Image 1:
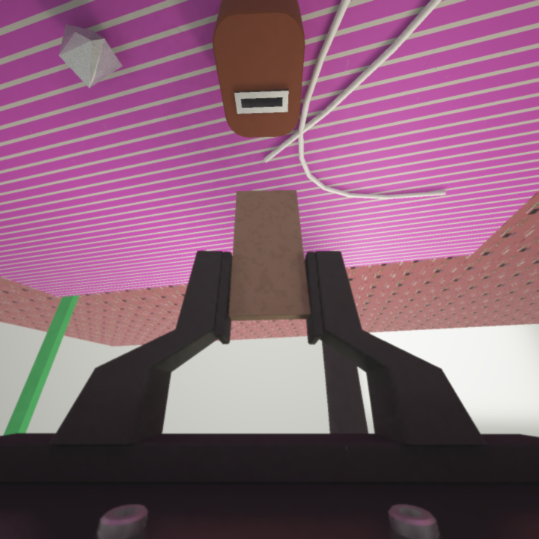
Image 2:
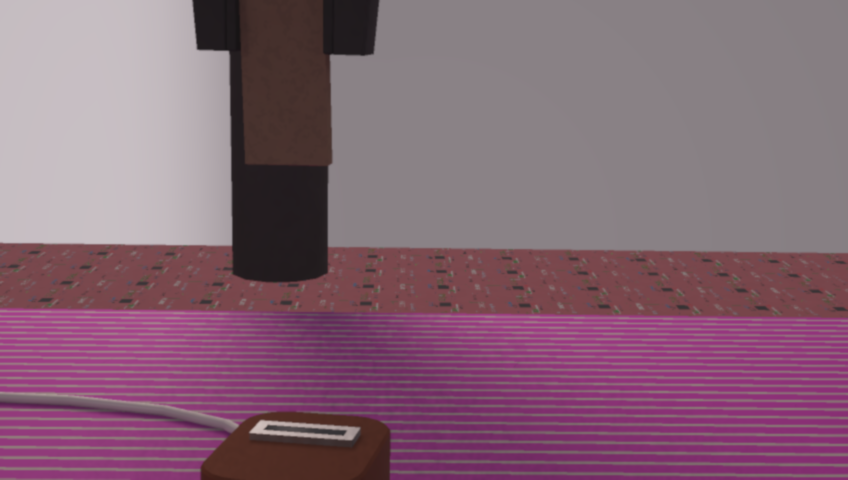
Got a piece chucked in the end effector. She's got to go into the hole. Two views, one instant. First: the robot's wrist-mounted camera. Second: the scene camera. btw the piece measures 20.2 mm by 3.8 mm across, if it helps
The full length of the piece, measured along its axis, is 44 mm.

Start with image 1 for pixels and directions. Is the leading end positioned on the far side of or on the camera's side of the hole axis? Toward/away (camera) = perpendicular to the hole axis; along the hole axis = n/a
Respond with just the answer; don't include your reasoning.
camera's side
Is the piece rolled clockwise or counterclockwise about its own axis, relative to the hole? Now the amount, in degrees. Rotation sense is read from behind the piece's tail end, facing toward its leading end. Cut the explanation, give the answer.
1.8° clockwise
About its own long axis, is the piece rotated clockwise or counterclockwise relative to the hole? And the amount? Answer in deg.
1.8° clockwise
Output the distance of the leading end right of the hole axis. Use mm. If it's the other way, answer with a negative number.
2.1
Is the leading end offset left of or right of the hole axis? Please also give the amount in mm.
2.1 mm right
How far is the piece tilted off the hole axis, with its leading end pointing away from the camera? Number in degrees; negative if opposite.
1.6
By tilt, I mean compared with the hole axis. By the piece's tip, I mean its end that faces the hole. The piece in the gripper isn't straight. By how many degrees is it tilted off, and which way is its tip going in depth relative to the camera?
1.6°, tip away from the camera
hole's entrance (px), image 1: x=261, y=102
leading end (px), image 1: x=266, y=194
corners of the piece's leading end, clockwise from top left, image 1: x=236, y=190, x=296, y=189, x=295, y=198, x=237, y=198
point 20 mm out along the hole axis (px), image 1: x=261, y=127
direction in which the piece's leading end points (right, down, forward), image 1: [-0.02, -0.87, 0.49]
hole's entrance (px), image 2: x=305, y=430
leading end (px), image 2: x=288, y=164
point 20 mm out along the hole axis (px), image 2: x=305, y=352
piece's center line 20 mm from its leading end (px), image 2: x=286, y=78
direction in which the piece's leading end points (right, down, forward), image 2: [0.01, 0.98, 0.21]
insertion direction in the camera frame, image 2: [-0.02, 0.98, 0.19]
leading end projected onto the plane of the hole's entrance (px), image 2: x=290, y=436
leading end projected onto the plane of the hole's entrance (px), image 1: x=266, y=90
